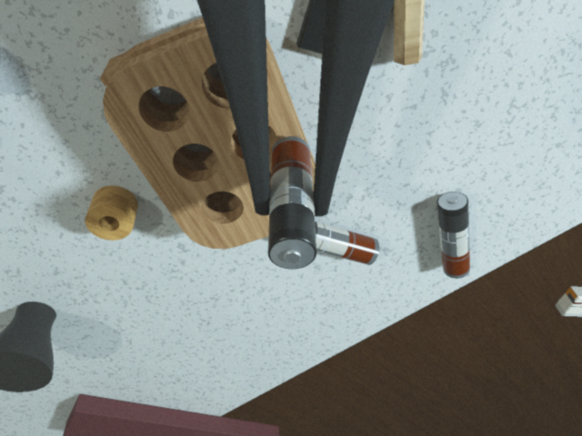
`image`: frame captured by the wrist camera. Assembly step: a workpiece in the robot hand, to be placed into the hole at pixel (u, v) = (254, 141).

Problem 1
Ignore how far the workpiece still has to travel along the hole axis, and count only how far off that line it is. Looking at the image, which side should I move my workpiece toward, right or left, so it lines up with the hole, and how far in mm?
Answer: Left, 13.0 mm

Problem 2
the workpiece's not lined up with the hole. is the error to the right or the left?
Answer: to the right

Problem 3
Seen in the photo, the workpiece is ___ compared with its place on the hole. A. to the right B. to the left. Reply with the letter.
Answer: A

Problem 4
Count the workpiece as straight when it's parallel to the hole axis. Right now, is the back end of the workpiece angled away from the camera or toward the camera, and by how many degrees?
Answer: Away from the camera, 4 degrees

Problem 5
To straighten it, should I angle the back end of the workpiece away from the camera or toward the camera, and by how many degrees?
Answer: Toward the camera, 4 degrees

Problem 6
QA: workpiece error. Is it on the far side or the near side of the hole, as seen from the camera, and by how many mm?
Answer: Far side, 4.7 mm

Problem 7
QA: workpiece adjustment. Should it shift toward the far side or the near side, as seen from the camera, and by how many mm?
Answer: Near side, 4.7 mm

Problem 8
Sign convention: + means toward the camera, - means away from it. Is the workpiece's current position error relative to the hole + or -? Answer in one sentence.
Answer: The error is -.

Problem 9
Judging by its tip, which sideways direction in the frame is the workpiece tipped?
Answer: Right

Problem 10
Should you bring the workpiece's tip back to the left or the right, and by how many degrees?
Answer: The left, 6°

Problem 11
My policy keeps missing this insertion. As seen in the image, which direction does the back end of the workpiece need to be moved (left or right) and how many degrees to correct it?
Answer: Right, 6 degrees
